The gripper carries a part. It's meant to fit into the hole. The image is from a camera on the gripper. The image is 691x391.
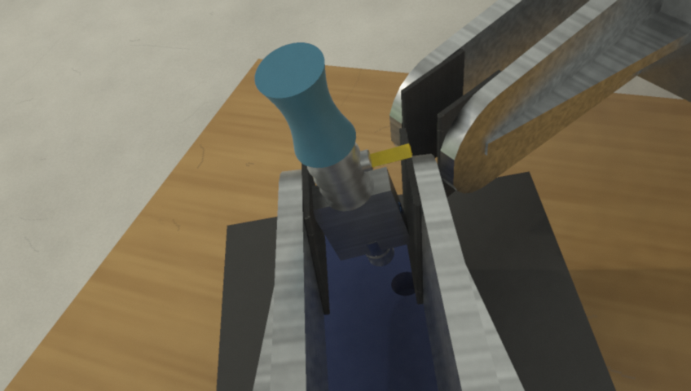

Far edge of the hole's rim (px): (403, 272)
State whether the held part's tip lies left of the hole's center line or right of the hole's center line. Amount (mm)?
Left, 3.0 mm
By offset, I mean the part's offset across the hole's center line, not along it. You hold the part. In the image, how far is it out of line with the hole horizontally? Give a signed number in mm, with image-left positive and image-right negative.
+3.0 mm
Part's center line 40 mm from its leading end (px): (299, 90)
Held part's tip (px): (381, 255)
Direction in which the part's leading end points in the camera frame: [0.28, 0.54, 0.80]
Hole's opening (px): (405, 283)
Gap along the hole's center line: 8.5 mm
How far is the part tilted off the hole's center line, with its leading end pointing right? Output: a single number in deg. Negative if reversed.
7
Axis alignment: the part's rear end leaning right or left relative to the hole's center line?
Left
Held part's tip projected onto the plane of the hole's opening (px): (388, 286)
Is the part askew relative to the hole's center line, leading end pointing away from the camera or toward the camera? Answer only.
Away
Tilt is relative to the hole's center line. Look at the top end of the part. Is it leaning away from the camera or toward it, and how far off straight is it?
Toward the camera, 9 degrees
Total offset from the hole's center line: 3.0 mm
